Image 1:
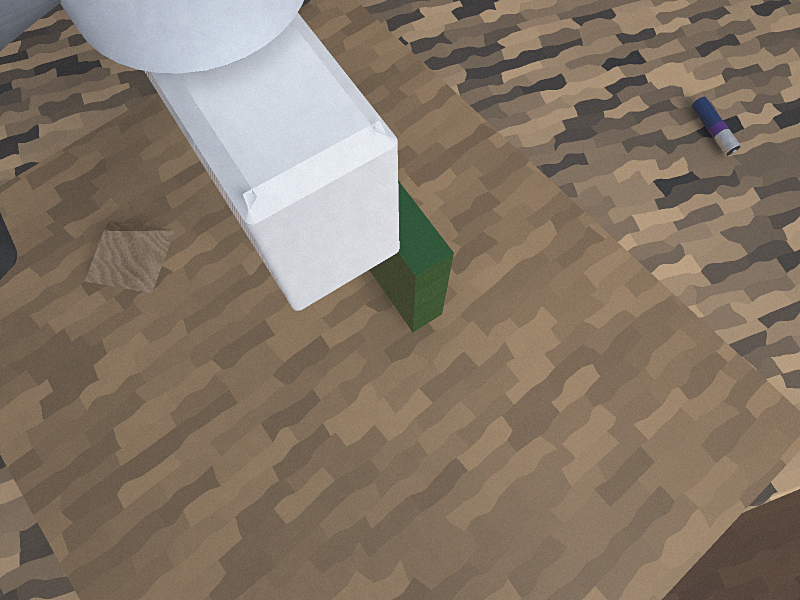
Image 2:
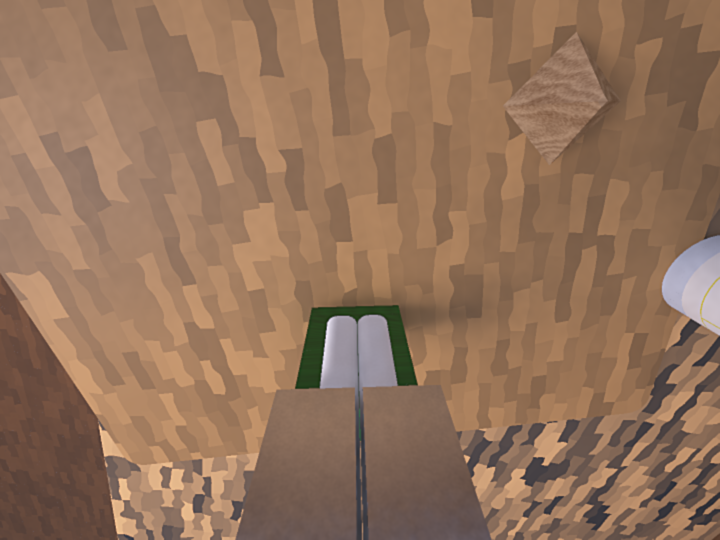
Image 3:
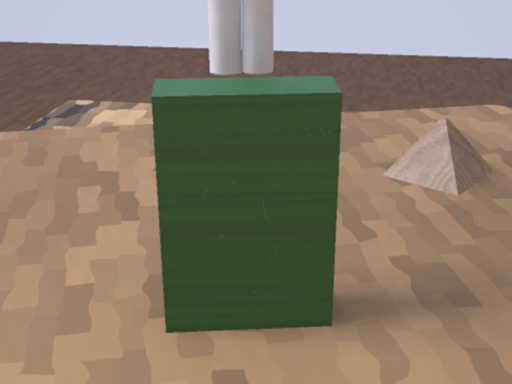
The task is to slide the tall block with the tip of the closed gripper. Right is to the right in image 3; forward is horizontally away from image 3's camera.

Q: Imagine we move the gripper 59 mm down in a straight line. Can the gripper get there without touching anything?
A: Yes
